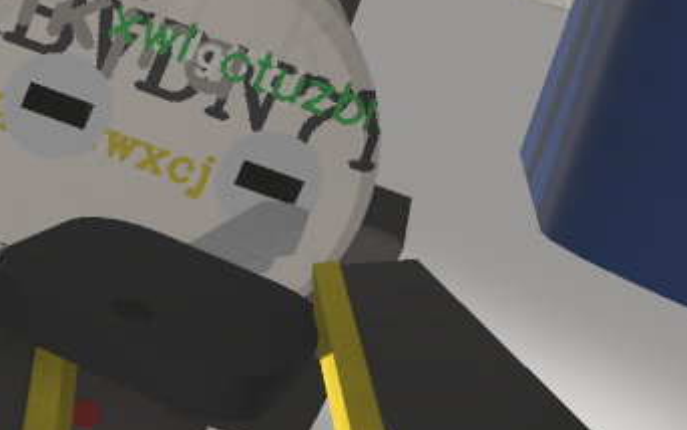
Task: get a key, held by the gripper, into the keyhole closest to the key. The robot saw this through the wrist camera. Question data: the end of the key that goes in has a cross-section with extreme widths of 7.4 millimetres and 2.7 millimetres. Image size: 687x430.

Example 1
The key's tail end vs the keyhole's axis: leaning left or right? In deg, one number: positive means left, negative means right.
19
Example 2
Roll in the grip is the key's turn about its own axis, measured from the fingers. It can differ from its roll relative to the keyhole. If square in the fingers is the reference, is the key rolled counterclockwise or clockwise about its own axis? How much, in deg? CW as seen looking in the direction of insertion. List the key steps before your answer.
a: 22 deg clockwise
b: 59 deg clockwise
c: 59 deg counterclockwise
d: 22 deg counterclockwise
Across its tip, its midline runs from (288, 215) to (306, 222)
Square in the fingers, that would run from (288, 218) to (306, 218)
So it's rolled about 22° clockwise
Answer: a
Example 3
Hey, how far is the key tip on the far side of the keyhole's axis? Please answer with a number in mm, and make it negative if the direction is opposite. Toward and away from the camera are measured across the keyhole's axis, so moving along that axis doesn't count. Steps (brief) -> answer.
Tip at (297, 218), keyhole at (269, 182)
Gap along the axis ≈ 12.2 mm
Pushed straight in, it lands at (287, 174)
Its miss has a component of 4.1 px toward the camera
Scale that way ≈ 7.57 px/mm
Offset = 4.1 / 7.57 = 0.5 mm
Answer: -0.5
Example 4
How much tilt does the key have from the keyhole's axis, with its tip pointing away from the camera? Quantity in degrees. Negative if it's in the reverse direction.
19
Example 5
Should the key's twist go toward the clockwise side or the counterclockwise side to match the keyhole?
clockwise
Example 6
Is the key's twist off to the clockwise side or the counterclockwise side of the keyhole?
counterclockwise
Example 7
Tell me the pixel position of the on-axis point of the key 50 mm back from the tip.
(123, 333)
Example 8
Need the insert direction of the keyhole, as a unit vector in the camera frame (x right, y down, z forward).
[-0.09, -0.19, 0.98]
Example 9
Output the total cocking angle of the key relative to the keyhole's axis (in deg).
26 deg
